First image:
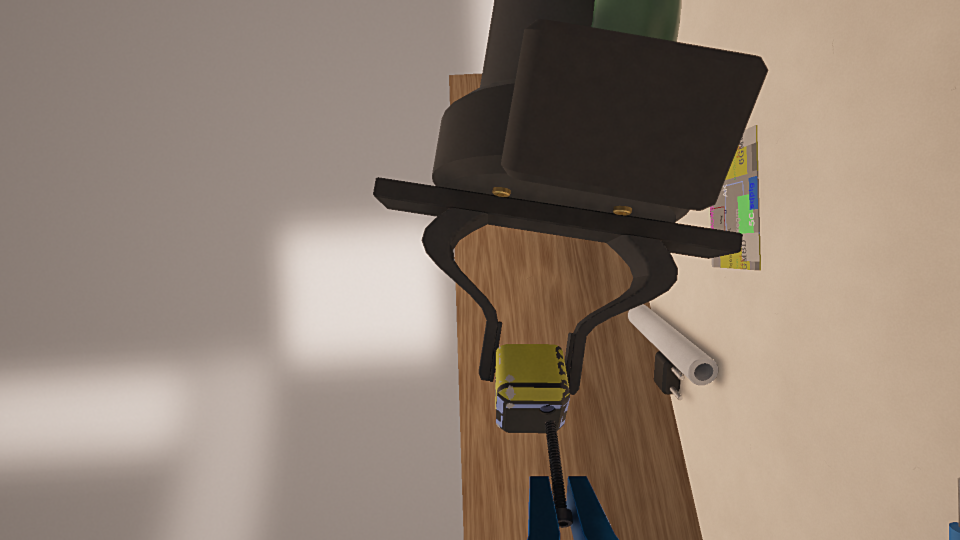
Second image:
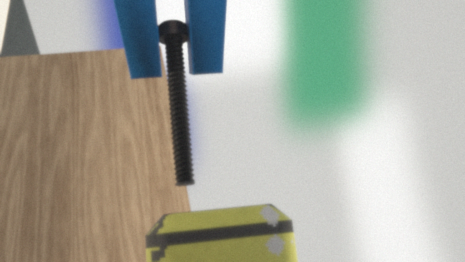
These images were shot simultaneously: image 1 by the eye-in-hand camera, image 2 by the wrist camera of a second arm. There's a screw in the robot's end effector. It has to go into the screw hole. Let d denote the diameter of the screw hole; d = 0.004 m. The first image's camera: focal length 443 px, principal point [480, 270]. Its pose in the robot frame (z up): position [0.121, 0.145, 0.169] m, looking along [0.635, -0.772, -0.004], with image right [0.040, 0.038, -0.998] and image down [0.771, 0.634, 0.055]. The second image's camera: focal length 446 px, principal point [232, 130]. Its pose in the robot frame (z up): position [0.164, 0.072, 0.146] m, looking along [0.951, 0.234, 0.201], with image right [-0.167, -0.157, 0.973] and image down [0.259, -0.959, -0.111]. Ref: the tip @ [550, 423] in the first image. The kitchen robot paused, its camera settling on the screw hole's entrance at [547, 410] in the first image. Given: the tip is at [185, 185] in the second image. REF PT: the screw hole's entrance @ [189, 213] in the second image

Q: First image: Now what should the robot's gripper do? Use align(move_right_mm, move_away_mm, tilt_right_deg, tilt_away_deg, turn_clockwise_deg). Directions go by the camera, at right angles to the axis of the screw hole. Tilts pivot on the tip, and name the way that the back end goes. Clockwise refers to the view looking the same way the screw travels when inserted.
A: align(-0.4, 0.1, 0, 0, 0)
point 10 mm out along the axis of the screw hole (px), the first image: [551, 444]
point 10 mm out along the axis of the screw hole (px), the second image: [184, 144]
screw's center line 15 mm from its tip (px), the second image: [177, 86]
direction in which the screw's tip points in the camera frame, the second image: [0.11, 0.97, -0.23]
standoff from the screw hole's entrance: 4 mm
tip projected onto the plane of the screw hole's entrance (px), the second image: [187, 213]
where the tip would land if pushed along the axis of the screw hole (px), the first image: [548, 409]

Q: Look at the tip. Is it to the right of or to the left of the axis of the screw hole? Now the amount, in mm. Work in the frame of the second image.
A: 0 mm

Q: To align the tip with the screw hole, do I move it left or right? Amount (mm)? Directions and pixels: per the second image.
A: 0 mm

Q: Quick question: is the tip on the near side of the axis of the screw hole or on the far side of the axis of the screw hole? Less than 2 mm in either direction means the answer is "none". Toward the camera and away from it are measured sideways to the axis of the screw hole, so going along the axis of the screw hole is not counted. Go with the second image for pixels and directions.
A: none
